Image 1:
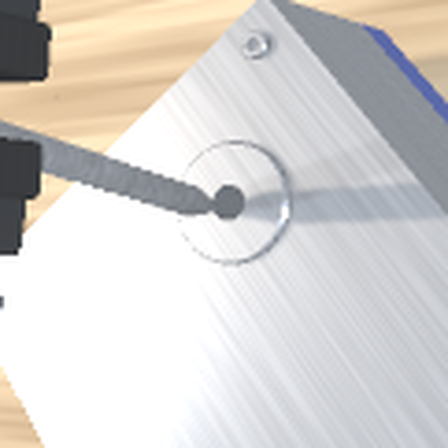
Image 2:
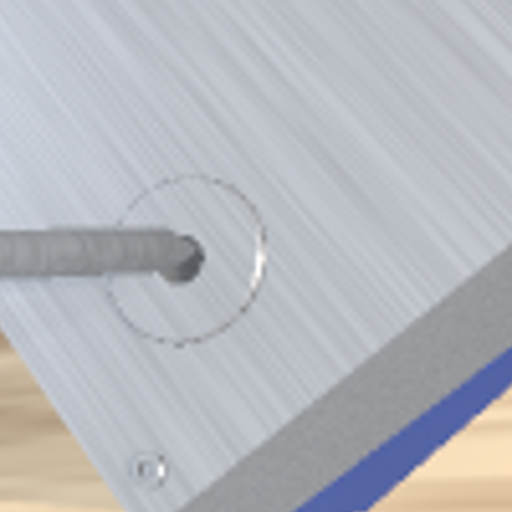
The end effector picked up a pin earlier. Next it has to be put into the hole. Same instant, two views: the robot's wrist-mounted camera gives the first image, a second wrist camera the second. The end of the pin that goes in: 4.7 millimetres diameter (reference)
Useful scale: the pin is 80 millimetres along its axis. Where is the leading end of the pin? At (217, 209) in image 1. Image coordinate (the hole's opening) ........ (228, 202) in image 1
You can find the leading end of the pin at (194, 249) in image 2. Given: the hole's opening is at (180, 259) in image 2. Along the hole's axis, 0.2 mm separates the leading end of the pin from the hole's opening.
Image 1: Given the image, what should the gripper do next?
Swing the pin's rear end 7.3 deg down in the image, pivoting on its tip. Move the pin 1.2 mm up in the image and 1.6 mm closer to the camera. Then guide it straight in.
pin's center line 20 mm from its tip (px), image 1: (139, 184)
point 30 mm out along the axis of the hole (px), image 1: (103, 191)
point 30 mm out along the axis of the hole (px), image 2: (27, 225)
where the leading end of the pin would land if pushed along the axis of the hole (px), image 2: (195, 249)
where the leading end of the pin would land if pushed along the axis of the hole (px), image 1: (217, 209)
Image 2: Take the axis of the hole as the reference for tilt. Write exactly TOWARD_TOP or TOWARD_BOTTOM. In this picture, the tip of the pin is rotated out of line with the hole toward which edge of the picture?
TOWARD_TOP
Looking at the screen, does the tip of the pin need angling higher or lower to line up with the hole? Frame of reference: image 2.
Lower
